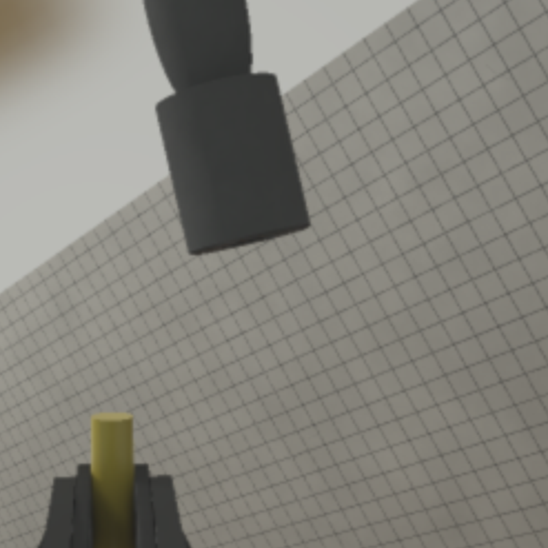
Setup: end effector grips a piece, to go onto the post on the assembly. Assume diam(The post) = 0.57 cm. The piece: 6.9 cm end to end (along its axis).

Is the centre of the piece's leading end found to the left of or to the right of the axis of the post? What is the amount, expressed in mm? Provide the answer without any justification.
Right, 16.7 mm

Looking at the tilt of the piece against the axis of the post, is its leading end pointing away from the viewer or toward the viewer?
Toward

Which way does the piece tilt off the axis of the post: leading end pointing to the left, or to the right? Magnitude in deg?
Right, 12 deg

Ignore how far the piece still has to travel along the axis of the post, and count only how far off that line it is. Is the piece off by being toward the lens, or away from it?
Toward the lens, 22.6 mm.
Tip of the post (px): (111, 416)
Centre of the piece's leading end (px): (249, 241)
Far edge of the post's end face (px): (113, 412)
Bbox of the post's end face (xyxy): [90, 412, 133, 420]
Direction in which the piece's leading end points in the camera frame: [0.22, 0.97, -0.01]
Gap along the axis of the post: 23.7 mm
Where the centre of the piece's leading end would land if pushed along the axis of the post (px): (250, 453)
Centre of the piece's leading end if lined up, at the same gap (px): (109, 238)
